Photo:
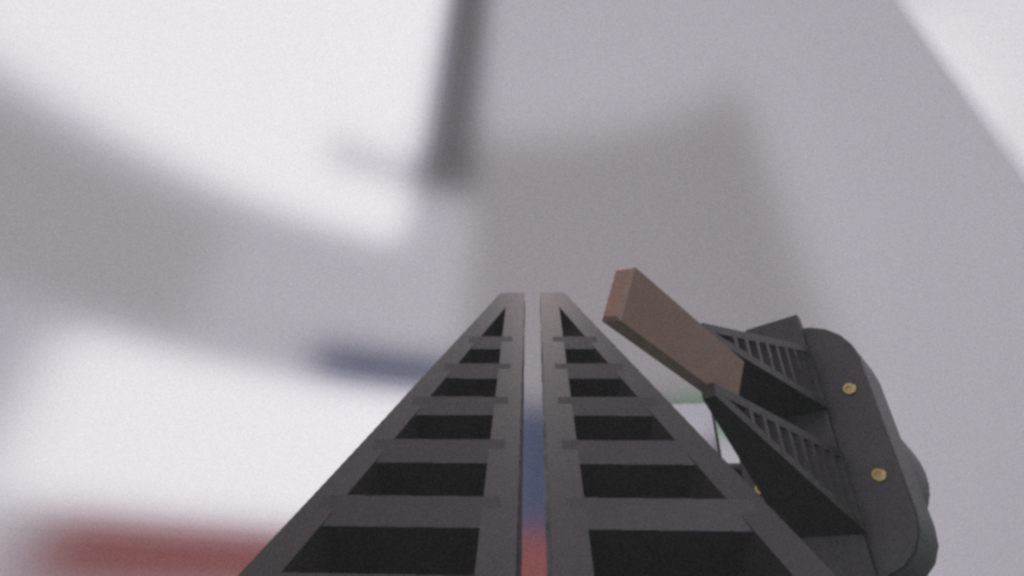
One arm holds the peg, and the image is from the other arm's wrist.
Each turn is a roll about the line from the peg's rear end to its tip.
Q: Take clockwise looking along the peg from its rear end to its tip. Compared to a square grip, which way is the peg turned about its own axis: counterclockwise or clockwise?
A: Counterclockwise
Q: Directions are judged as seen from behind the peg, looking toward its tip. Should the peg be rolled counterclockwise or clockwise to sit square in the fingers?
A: Clockwise
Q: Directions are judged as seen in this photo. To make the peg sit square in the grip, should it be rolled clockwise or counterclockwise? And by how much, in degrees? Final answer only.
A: Counterclockwise, 20 degrees
